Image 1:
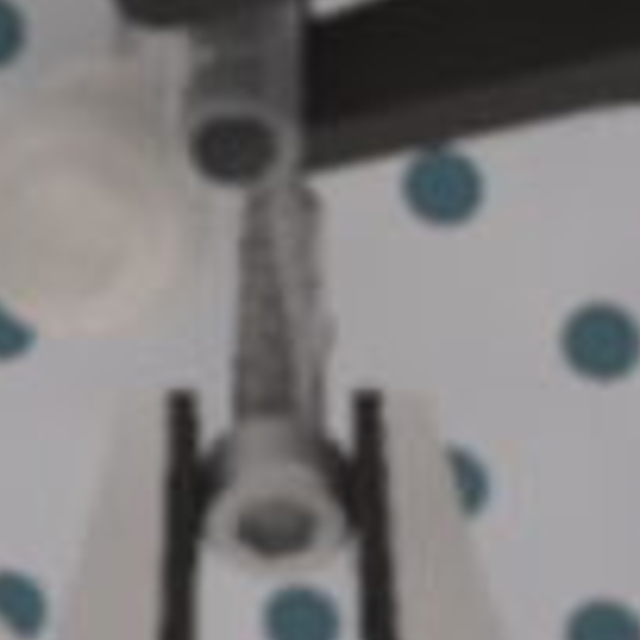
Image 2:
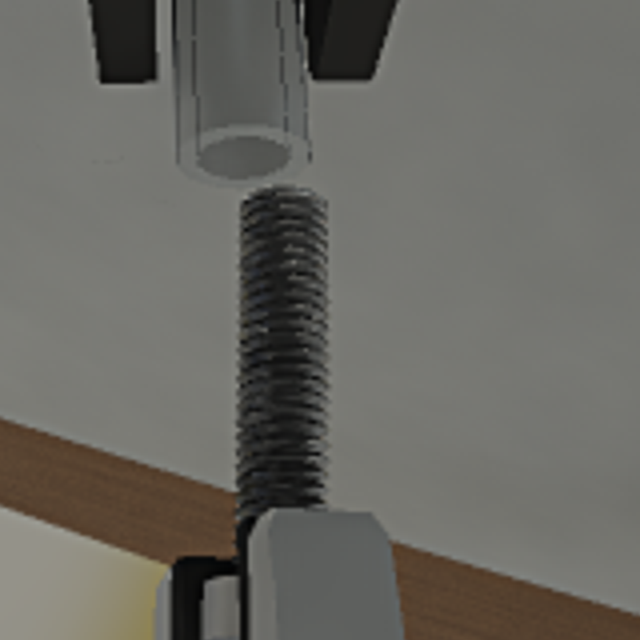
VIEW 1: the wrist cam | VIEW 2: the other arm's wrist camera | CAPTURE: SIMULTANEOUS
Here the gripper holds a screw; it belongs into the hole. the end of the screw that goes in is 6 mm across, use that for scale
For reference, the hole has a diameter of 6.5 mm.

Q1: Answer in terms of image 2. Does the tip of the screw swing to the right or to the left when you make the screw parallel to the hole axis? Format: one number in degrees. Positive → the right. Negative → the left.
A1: -3

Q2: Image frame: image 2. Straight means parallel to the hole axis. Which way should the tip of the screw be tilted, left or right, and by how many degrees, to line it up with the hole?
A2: Left, 3 degrees

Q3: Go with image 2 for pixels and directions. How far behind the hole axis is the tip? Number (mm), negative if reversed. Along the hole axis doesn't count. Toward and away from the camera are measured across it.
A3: -3

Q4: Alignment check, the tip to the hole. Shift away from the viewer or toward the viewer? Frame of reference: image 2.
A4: away
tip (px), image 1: (283, 209)
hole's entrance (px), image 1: (234, 150)
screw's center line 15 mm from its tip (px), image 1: (279, 356)
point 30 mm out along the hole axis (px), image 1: (228, 469)
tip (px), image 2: (283, 204)
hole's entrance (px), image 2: (243, 158)
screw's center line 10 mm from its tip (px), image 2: (283, 346)
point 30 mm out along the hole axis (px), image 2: (258, 589)
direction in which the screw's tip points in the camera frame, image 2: [0.05, -0.94, 0.34]
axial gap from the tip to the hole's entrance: 5 mm
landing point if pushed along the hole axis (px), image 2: (279, 138)
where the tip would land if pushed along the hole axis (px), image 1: (282, 163)

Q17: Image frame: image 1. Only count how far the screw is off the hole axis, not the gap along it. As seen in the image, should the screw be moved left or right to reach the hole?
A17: Left

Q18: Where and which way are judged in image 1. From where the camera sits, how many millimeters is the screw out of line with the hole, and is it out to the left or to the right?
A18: 3 mm, to the right
